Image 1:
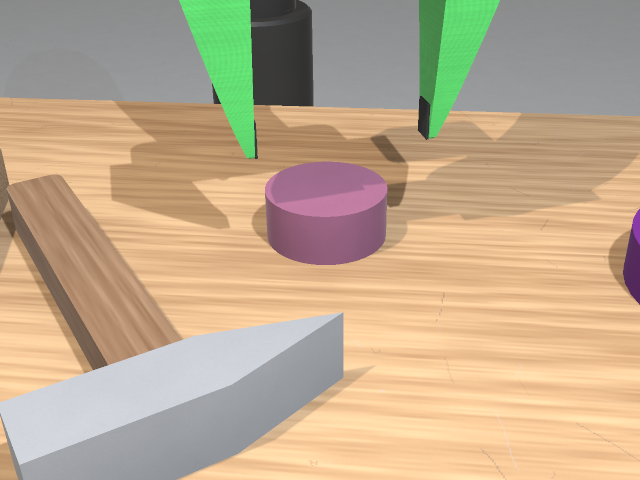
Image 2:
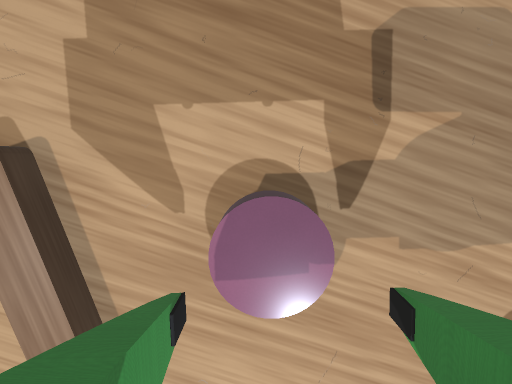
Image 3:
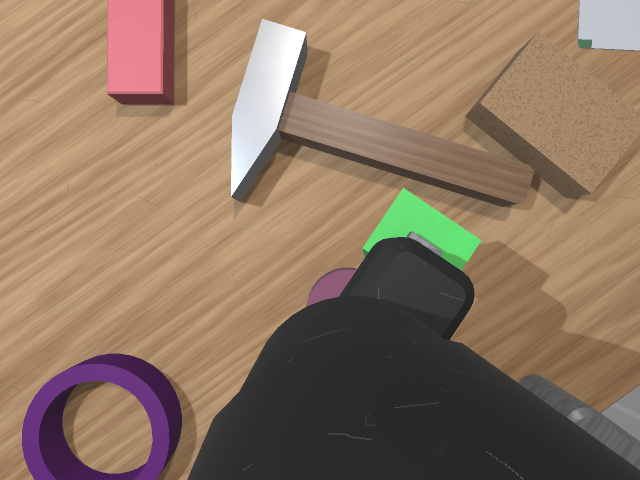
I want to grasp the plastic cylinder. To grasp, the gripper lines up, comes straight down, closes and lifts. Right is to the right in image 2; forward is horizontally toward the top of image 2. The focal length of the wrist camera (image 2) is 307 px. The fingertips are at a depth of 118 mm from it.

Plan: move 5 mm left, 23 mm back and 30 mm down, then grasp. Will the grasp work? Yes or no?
No

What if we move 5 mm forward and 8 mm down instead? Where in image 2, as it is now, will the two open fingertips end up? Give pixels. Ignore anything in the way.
(190, 285) and (381, 280)

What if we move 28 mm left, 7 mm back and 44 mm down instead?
(153, 279) and (300, 275)

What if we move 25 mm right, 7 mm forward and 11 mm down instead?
(250, 276) and (438, 272)

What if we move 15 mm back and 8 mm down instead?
(191, 331) and (379, 326)

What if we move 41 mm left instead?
(79, 305) and (281, 301)
